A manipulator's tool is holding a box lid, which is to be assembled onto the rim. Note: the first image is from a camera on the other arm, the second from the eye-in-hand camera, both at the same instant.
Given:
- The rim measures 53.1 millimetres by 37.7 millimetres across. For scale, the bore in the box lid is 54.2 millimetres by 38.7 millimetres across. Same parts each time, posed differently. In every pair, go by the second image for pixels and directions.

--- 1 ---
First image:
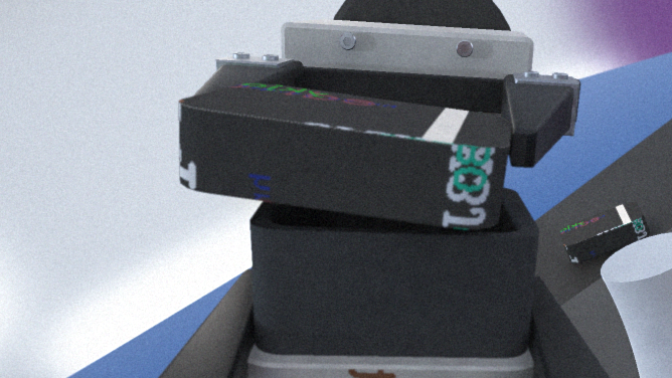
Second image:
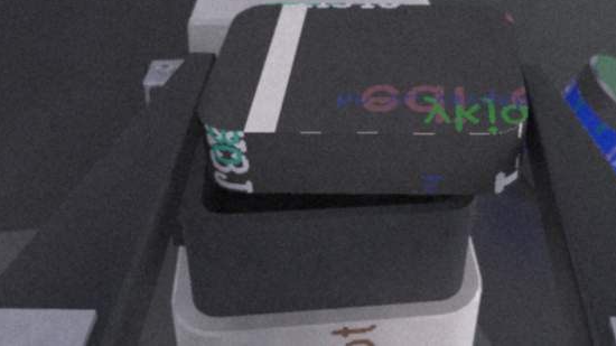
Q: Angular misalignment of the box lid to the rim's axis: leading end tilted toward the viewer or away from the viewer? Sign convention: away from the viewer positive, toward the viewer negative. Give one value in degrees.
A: 0
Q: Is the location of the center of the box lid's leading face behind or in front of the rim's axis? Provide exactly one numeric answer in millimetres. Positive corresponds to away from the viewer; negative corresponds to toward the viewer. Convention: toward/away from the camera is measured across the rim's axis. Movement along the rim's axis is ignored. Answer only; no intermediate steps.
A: 3.1
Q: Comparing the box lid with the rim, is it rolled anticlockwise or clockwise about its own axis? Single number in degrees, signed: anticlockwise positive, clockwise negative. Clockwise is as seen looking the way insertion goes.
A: -9
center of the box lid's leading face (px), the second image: (370, 119)

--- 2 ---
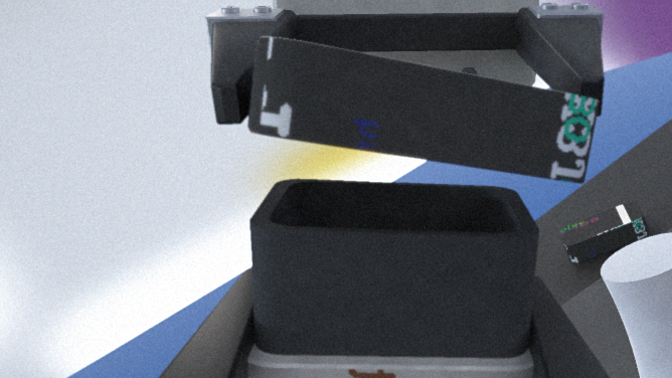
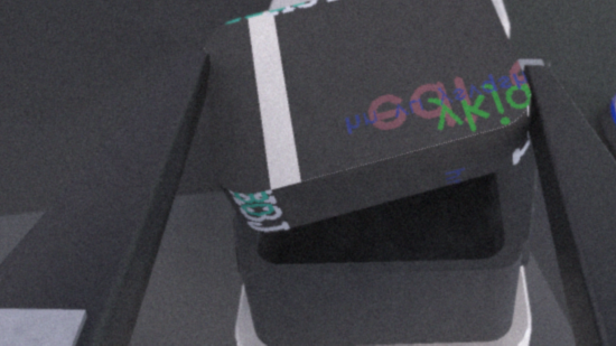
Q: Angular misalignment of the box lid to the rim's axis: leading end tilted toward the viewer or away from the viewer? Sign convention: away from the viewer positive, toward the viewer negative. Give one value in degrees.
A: 10
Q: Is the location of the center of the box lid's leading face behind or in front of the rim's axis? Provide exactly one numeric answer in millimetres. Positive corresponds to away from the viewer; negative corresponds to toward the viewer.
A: 9.9
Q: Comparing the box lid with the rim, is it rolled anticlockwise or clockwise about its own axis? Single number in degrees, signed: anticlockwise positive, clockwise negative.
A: 12
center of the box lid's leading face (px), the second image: (370, 112)

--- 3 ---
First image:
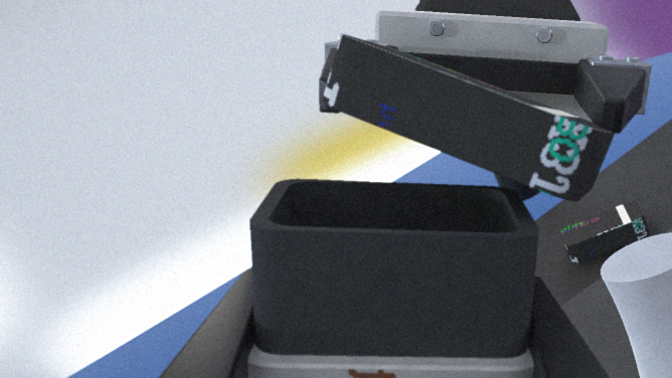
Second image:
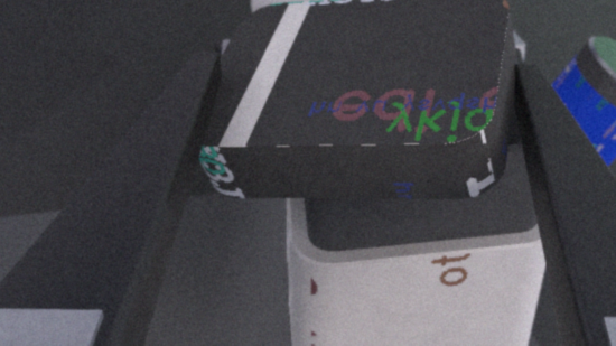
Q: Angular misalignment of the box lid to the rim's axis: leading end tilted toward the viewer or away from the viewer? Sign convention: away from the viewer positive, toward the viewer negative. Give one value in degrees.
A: 6
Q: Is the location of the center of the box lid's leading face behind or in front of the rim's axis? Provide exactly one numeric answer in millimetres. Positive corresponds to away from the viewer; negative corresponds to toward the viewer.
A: -18.0
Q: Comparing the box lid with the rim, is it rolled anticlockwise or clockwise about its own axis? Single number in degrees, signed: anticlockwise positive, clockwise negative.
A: -22
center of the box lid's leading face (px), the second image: (369, 116)

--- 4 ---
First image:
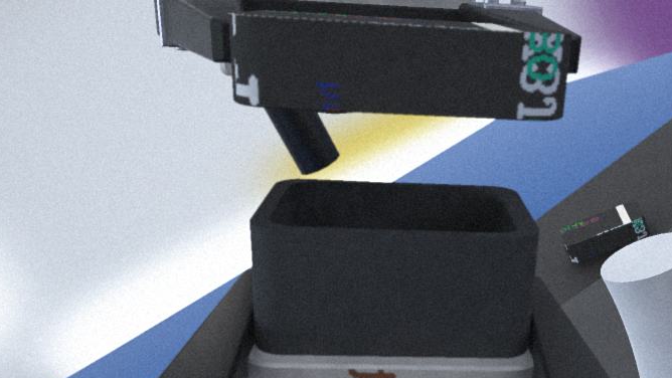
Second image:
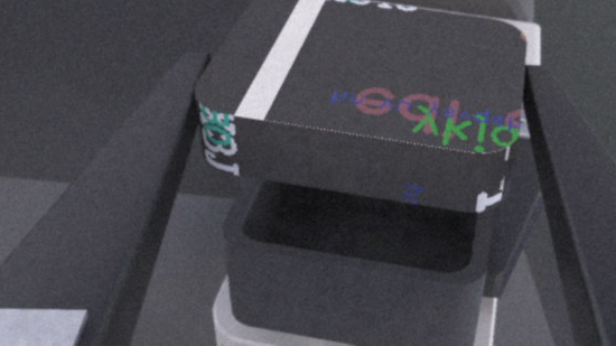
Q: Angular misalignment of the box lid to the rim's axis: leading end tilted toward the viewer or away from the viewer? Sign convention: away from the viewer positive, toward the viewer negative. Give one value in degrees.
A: 0
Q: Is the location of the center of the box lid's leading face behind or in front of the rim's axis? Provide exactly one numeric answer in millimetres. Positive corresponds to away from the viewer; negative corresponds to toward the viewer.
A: 0.1
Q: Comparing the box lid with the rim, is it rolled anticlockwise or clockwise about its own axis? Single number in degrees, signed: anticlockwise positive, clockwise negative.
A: 0
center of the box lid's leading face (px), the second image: (369, 119)

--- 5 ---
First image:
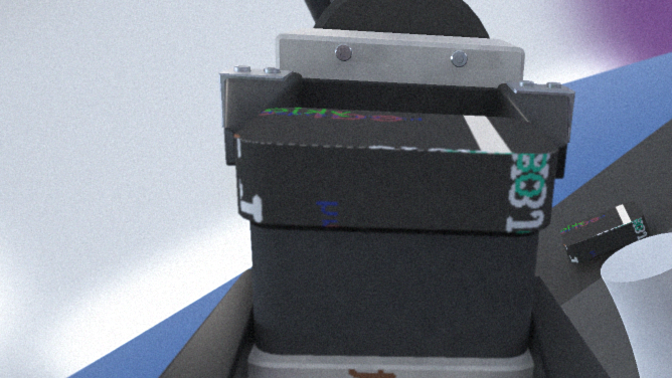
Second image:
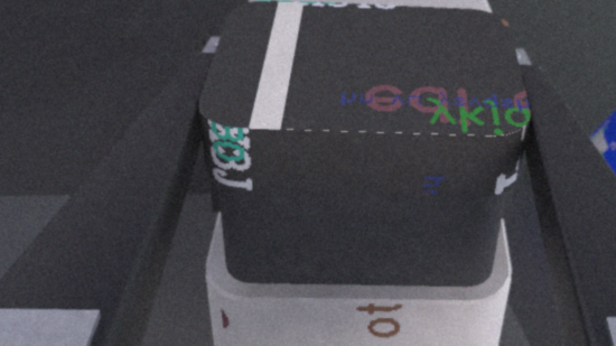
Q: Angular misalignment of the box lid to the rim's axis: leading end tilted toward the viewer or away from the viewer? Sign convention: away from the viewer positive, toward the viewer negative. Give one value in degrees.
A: 0
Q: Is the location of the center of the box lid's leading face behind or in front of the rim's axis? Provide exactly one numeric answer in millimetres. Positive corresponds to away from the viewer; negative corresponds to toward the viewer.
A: 0.0
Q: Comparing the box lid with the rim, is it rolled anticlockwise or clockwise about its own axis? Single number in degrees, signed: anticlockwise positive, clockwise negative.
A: 0
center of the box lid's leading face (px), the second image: (366, 119)
